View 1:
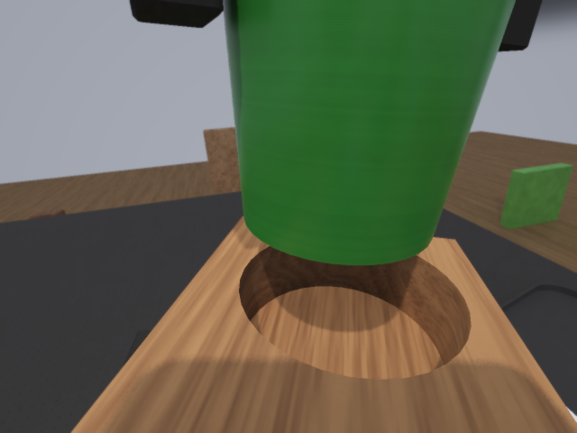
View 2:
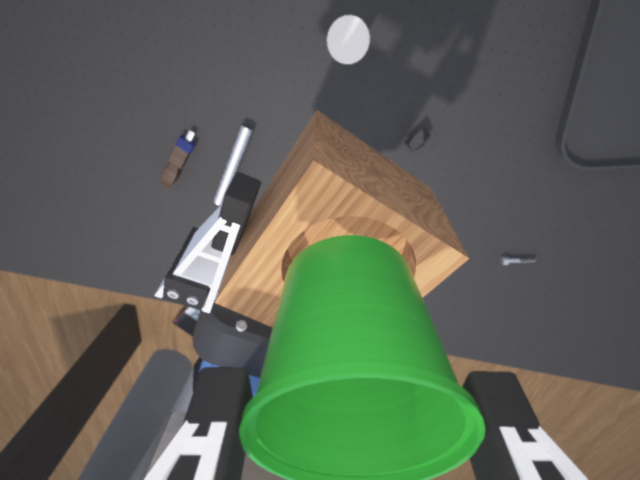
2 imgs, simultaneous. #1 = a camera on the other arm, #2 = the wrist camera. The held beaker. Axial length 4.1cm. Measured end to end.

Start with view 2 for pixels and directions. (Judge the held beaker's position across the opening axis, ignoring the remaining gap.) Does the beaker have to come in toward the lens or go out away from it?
out
